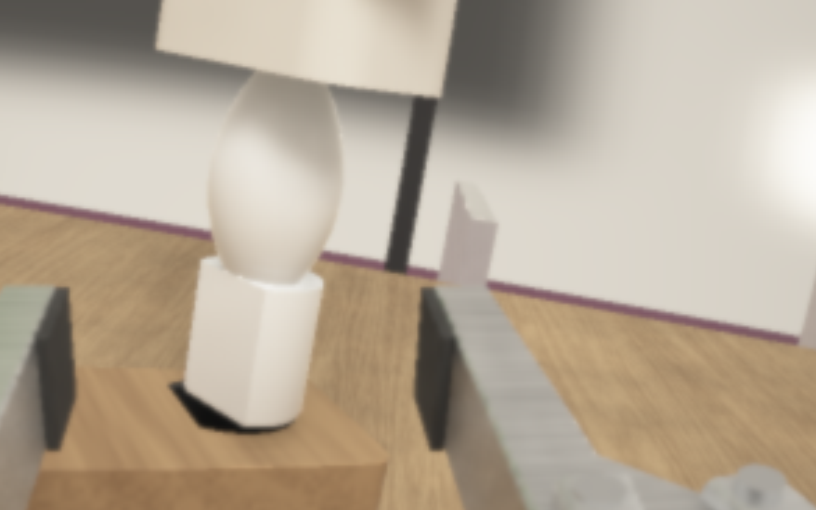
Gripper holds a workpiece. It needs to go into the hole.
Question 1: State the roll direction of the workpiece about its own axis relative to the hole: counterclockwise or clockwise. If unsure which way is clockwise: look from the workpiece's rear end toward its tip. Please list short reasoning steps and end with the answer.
Across its tip, its midline runs from (204, 409) to (275, 398)
Matched to the hole, that would run from (197, 403) to (282, 403)
So it's rolled about 18° counterclockwise
Answer: counterclockwise
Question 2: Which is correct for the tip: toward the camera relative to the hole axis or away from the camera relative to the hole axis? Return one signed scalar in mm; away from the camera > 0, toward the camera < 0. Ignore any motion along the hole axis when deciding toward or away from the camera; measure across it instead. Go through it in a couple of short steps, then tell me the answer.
Tip at (240, 403), hole at (225, 405)
Gap along the axis ≈ 4.1 mm
Pushed straight in, it lands at (237, 421)
Its miss has a component of 14.3 px toward the camera
Scale that way ≈ 1.71 px/mm
Offset = 14.3 / 1.71 = 8.4 mm
Answer: -8.4
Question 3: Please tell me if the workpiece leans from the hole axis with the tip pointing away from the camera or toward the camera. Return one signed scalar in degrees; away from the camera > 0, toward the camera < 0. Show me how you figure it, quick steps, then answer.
If it were straight, the workpiece would be seen about 69° from end-on
It's seen about 69° from end-on
Its rear end leans 69 - 69 = 0°
Answer: 0
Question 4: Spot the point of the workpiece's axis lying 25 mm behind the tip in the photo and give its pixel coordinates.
(258, 288)
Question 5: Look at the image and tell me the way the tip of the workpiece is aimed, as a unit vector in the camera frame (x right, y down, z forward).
[-0.14, 0.96, 0.24]
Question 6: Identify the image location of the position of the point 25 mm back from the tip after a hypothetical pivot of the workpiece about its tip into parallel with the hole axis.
(258, 288)
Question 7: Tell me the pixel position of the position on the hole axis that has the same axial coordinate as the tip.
(228, 387)
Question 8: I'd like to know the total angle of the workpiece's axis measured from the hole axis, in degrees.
0
